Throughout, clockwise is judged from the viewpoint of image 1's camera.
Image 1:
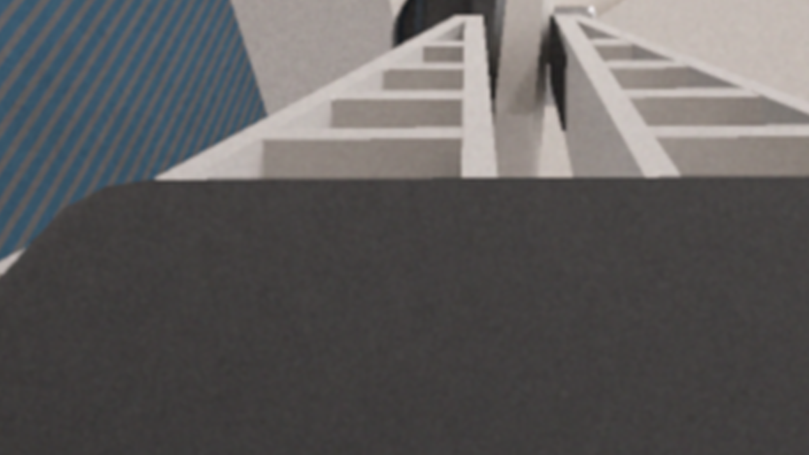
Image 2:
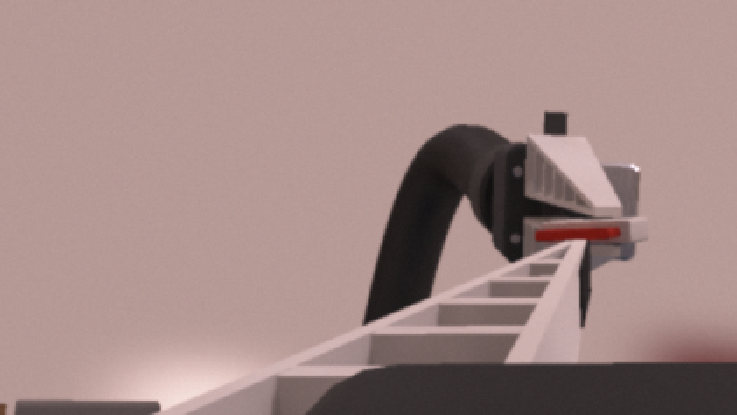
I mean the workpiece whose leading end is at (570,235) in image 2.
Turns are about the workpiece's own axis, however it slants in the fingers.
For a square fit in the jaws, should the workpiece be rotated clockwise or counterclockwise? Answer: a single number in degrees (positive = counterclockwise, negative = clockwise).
7
